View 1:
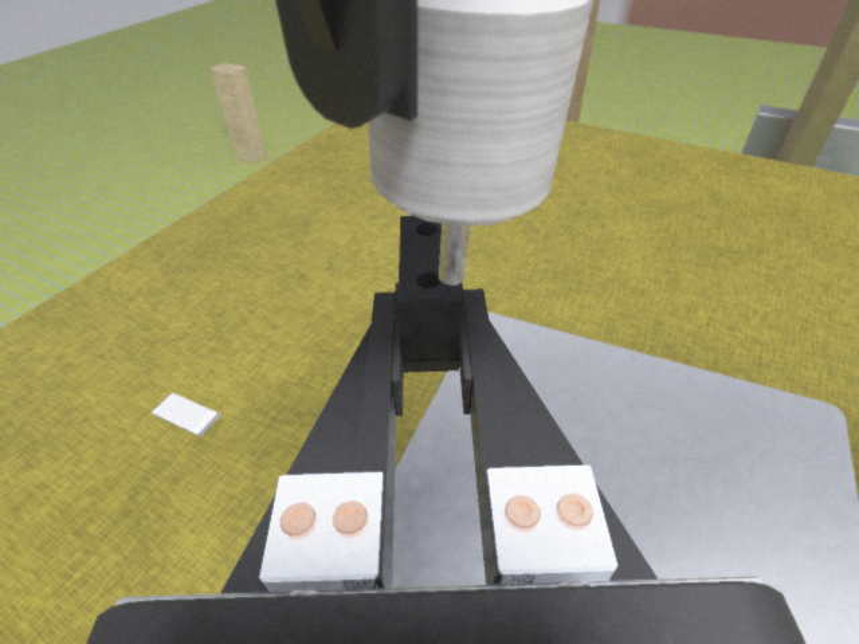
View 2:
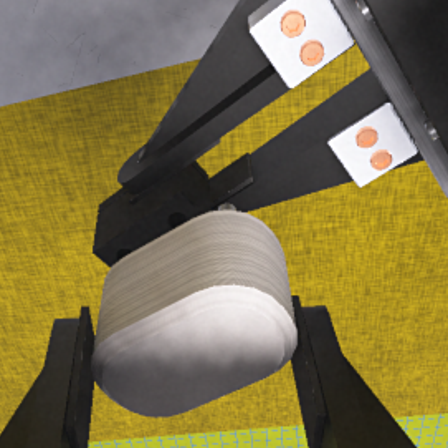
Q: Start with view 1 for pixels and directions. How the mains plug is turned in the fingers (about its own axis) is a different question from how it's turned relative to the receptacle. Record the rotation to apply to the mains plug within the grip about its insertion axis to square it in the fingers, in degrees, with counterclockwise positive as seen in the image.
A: -31°
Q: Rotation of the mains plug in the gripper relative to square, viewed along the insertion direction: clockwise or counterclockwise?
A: Counterclockwise
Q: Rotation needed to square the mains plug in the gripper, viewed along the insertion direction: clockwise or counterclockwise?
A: Clockwise
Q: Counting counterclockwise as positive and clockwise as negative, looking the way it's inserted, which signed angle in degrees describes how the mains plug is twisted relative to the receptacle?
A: -6°
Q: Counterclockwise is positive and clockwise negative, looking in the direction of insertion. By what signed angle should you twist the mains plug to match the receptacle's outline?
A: +6°
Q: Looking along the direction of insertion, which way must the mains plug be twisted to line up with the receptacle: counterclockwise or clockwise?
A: counterclockwise
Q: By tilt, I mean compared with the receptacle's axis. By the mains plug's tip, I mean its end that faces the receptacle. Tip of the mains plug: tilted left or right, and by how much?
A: Left by 3°
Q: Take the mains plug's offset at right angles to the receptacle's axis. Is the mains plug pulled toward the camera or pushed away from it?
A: pulled
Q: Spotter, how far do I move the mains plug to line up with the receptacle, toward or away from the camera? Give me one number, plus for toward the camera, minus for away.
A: -18 mm
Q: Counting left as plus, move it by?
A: 5 mm
